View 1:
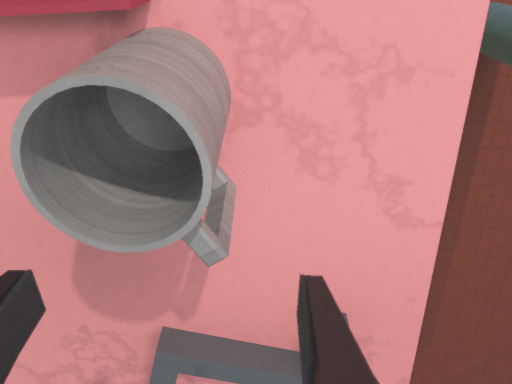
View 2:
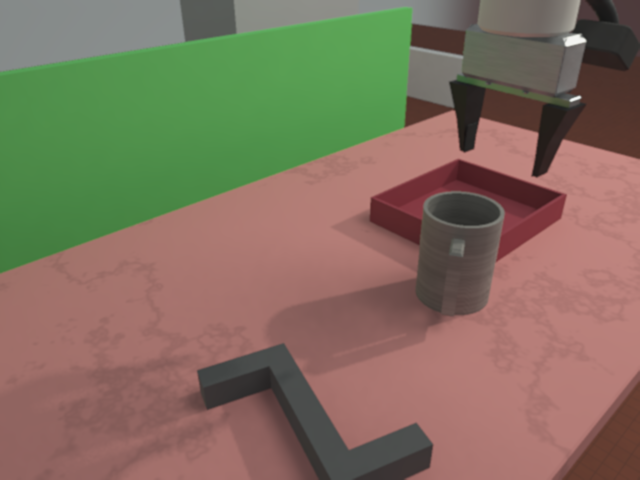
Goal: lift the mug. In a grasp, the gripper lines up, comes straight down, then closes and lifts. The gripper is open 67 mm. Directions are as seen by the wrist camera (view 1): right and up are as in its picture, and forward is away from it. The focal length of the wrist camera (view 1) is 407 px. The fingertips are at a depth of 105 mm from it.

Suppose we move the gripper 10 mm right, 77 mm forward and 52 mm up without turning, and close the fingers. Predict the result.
It's held firmly, and lifts cleanly.

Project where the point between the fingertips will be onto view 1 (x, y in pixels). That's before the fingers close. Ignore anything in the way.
(227, 133)

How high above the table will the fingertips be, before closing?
66 mm

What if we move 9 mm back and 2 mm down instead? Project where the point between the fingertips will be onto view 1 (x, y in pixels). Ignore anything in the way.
(160, 308)

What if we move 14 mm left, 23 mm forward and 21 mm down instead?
(140, 341)
